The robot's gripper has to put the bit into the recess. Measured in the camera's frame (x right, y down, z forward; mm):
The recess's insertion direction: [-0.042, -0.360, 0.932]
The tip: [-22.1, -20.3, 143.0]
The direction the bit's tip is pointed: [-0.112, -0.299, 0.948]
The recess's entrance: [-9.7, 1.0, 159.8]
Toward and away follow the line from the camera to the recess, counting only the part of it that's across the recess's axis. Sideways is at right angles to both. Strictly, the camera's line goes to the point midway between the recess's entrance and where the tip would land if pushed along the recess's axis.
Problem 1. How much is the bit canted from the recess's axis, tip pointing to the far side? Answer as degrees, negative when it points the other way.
4
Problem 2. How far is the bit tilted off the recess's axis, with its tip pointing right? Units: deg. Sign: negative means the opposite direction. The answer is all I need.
-3
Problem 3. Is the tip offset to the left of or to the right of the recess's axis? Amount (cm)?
left, 1.78 cm
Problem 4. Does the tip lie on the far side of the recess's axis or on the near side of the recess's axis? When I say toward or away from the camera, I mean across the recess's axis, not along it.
near side
